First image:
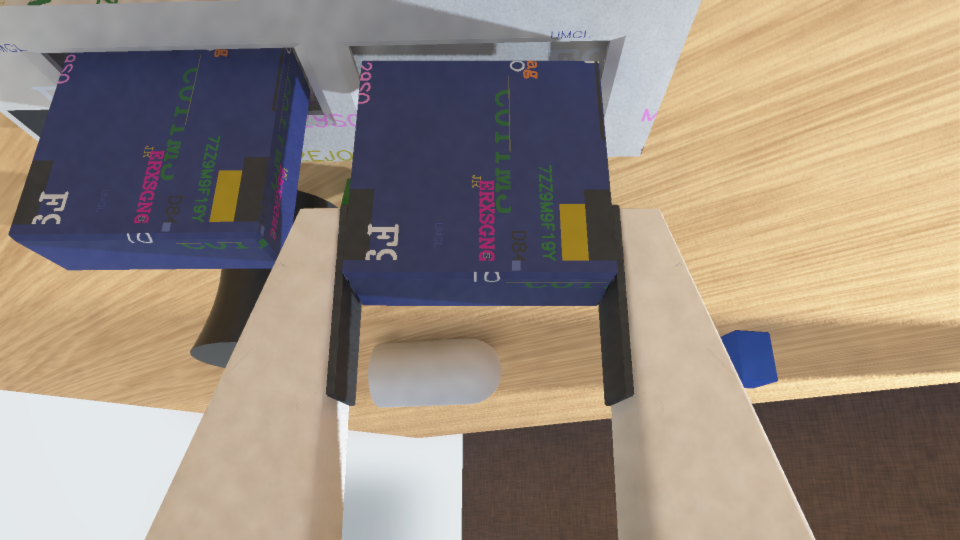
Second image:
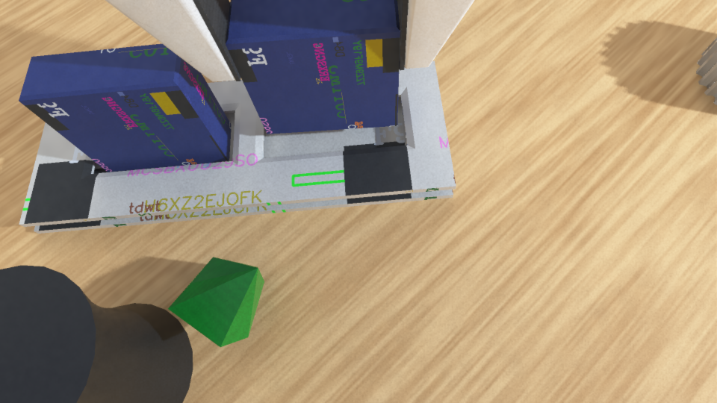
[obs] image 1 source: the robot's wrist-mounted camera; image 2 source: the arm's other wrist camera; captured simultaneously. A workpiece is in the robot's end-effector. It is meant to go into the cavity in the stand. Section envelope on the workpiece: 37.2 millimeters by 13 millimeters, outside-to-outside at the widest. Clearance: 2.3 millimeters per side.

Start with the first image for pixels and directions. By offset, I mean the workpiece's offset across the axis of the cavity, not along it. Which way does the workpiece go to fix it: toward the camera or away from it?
Away from the camera, 2.6 mm.
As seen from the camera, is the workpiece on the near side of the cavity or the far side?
near
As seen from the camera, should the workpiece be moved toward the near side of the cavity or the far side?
far
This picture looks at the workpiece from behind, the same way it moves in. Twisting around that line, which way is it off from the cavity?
Clockwise.
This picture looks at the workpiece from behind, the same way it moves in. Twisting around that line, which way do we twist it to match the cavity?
Counterclockwise.
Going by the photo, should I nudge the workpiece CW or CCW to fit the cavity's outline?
Nudge it 2° CCW.
